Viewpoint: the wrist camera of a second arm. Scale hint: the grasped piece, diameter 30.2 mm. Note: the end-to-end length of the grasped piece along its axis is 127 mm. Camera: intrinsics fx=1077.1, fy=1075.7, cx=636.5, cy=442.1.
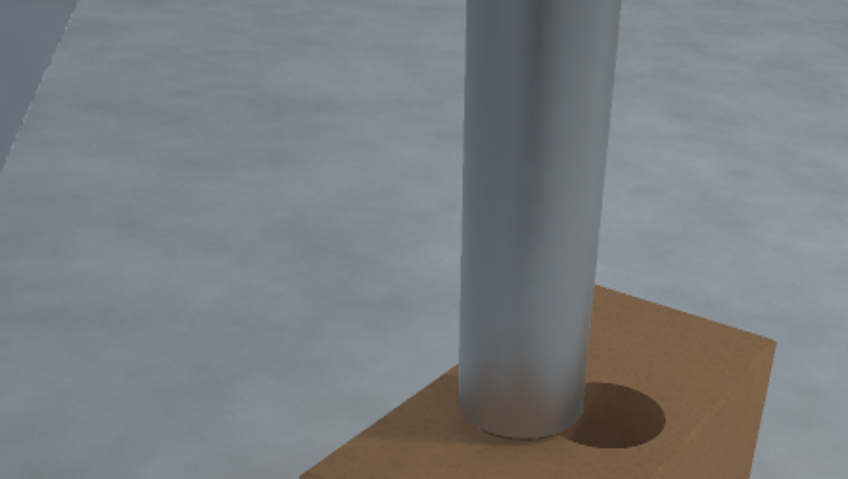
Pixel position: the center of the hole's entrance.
(604, 414)
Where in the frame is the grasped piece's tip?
(520, 410)
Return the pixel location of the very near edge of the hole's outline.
(603, 448)
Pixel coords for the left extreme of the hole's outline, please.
(542, 409)
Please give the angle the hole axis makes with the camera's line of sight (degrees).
58
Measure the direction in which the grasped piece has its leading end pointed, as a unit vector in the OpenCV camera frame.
[-0.11, 0.83, 0.55]
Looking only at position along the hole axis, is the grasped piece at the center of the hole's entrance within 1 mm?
yes
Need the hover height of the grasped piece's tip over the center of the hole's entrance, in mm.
0.5
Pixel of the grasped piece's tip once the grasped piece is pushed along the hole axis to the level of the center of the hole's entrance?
(520, 412)
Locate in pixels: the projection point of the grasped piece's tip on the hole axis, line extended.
(604, 412)
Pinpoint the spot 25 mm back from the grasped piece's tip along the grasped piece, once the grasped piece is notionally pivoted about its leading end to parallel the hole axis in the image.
(525, 319)
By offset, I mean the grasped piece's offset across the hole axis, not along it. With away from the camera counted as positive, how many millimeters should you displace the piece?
2.4 mm
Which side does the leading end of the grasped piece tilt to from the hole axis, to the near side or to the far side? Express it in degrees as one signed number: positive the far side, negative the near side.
0
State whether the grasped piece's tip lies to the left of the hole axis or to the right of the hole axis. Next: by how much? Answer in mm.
20.5 mm left
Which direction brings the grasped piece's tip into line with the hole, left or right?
right
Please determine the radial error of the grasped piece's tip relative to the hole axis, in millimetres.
20.7
